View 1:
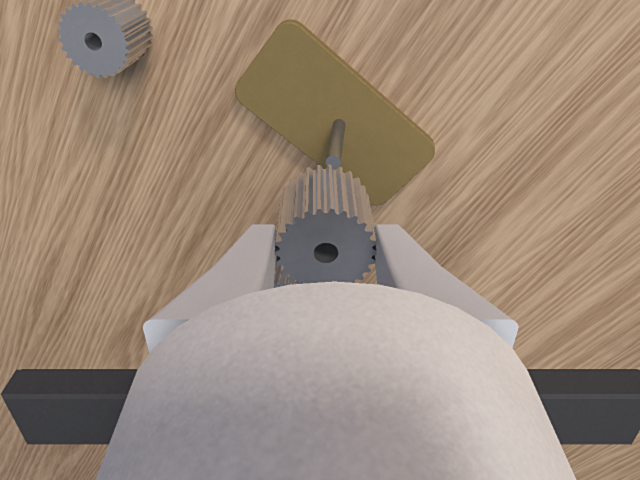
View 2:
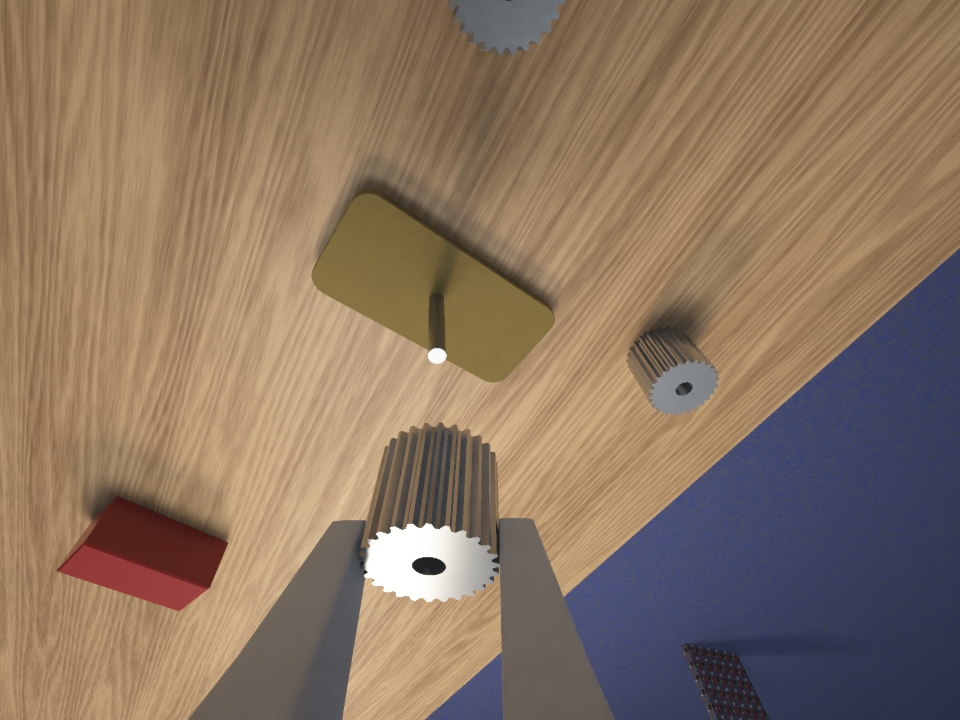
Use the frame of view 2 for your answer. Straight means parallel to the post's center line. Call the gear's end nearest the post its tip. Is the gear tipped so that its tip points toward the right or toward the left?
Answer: Its tip points toward the right.
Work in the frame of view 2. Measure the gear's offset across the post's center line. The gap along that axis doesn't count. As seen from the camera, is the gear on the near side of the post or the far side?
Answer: far
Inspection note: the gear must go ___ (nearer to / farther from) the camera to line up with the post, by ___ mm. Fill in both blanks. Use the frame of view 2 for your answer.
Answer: Nearer to, 4.1 mm
